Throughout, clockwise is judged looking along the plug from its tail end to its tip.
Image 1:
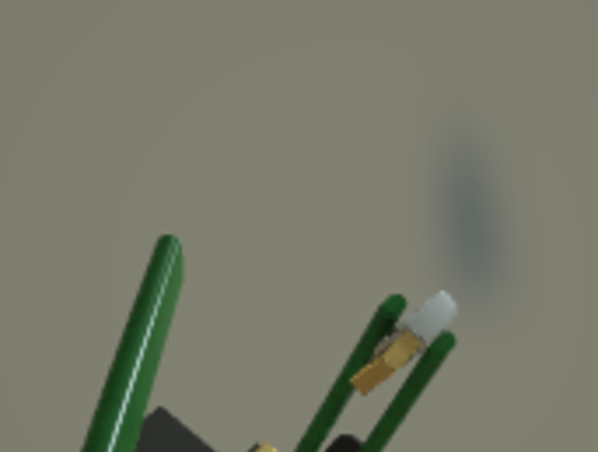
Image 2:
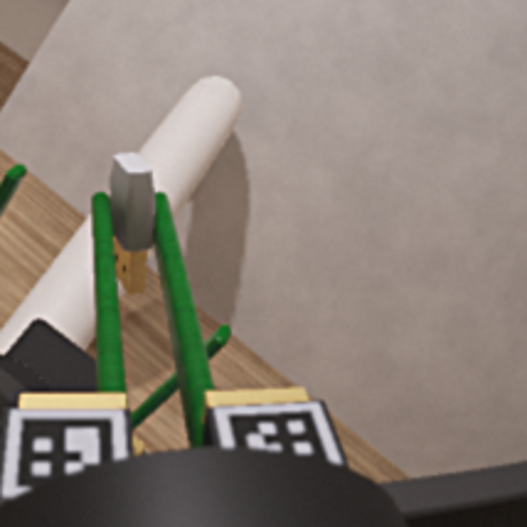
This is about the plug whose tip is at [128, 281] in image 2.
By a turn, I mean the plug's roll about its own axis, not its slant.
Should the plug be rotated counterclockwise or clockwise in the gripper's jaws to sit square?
clockwise
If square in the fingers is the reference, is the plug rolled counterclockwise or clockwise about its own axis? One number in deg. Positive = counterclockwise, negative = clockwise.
15.8
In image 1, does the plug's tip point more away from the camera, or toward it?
toward
